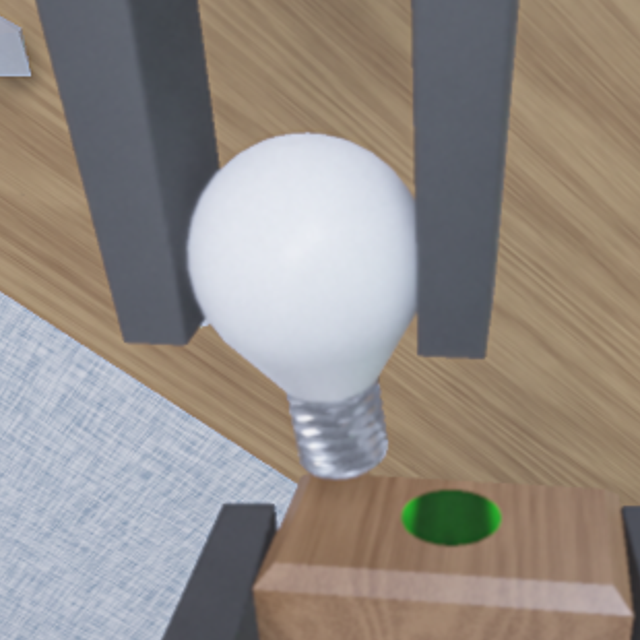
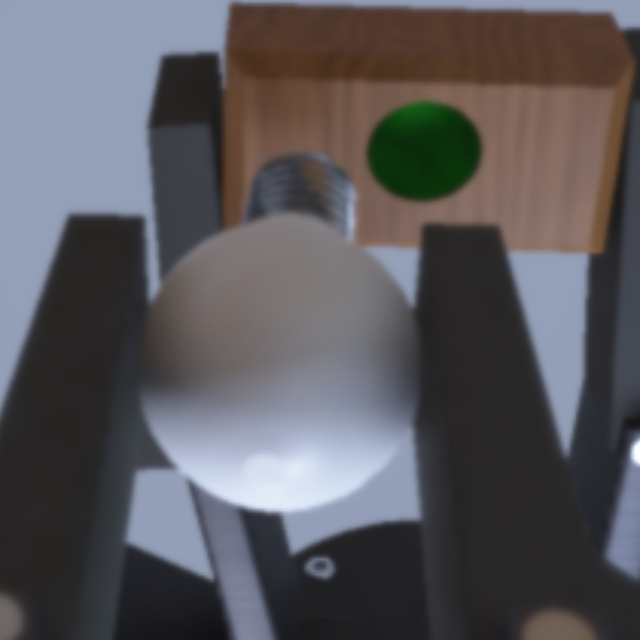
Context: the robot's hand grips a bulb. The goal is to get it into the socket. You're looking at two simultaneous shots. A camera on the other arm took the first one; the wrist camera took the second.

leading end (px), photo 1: (344, 453)
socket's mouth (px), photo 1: (451, 516)
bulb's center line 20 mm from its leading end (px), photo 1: (321, 318)
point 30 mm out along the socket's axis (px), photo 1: (453, 308)
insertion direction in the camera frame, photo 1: [0.00, 0.87, 0.50]
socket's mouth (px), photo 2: (424, 152)
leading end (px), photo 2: (302, 191)
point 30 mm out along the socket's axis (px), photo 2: (446, 303)
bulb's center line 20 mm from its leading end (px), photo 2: (286, 310)
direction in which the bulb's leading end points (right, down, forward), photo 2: [0.09, -0.58, 0.81]
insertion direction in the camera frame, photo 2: [0.02, -0.51, 0.86]
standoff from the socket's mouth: 9 mm
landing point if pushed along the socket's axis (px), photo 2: (302, 151)
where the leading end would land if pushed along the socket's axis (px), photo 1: (347, 511)
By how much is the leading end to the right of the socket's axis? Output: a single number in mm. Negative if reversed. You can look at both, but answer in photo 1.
-14
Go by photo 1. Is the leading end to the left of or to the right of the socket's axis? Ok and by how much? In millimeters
14 mm left
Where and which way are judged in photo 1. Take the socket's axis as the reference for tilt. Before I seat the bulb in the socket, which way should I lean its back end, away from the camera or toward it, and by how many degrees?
Away from the camera, by 4.7 degrees.
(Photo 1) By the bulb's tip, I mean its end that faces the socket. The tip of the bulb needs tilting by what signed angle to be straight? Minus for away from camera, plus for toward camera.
+4.7°
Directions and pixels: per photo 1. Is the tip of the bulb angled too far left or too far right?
Too far right
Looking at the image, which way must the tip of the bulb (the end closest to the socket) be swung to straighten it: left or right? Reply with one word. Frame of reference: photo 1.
left
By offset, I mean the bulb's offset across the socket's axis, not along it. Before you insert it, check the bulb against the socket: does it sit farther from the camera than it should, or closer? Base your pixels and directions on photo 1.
Farther
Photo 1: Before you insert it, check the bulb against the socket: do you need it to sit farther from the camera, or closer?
Closer
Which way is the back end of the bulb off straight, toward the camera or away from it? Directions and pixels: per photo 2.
Away from the camera, by 4.9°.
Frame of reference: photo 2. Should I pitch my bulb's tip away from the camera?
Yes.
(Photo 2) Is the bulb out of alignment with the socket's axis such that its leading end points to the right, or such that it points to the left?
right
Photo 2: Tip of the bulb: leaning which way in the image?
Right
